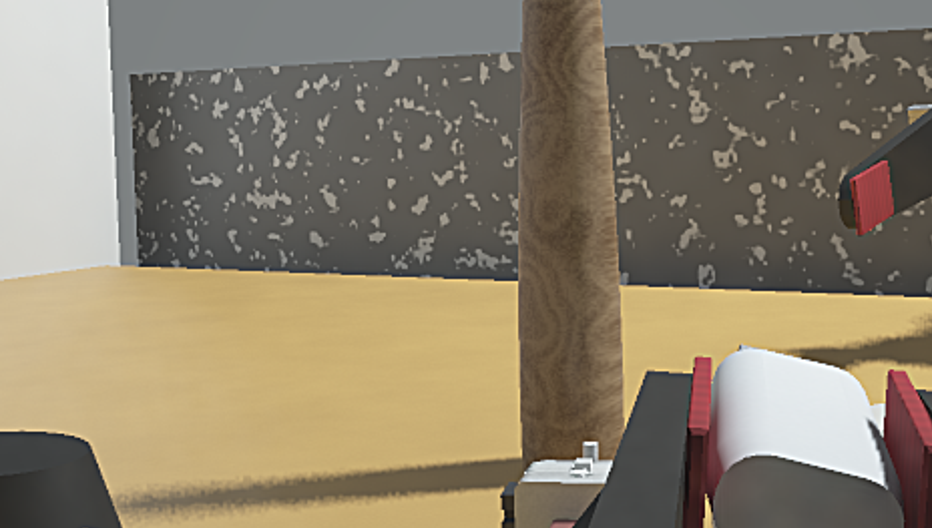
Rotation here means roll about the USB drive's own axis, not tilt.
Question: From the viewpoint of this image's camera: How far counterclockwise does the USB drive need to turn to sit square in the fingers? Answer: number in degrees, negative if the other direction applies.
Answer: +10

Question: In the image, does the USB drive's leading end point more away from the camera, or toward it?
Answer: Away

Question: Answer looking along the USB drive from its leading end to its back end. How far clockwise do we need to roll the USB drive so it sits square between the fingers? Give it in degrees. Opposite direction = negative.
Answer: +10
